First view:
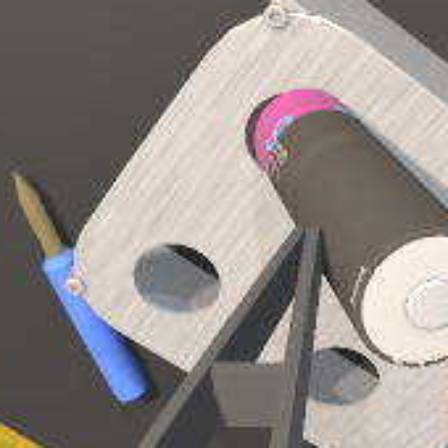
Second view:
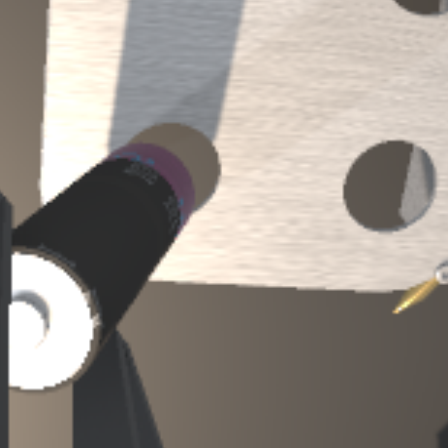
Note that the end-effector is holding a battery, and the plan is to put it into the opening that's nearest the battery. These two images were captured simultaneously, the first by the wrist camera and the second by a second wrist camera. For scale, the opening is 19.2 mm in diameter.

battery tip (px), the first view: (303, 136)
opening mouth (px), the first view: (294, 138)
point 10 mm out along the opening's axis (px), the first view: (288, 163)
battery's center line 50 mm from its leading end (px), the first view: (389, 249)
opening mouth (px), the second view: (169, 172)
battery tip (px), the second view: (143, 193)
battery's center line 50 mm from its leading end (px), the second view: (60, 282)
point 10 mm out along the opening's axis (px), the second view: (175, 194)
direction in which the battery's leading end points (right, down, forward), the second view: [0.31, -0.31, 0.90]
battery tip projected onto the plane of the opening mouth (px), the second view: (139, 174)
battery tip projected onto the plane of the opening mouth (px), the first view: (307, 116)
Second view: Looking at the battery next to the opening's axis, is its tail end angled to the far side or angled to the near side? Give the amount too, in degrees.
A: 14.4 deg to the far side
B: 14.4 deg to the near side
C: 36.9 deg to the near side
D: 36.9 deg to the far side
B
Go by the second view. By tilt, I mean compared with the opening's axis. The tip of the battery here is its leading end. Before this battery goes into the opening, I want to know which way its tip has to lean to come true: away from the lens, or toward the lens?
Toward the lens
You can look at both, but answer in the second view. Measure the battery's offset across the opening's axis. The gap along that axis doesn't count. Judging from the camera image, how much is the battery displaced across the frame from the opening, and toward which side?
5.3 mm toward the left
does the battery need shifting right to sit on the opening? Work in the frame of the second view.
yes
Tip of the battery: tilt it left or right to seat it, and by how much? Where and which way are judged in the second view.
Left by 14.1°
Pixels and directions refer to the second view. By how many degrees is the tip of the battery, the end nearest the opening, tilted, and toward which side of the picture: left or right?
14.1° to the right
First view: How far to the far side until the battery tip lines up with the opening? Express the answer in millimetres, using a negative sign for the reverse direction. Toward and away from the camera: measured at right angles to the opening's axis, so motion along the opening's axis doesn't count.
5.1
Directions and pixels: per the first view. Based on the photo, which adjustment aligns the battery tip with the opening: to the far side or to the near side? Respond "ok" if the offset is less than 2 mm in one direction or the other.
far side
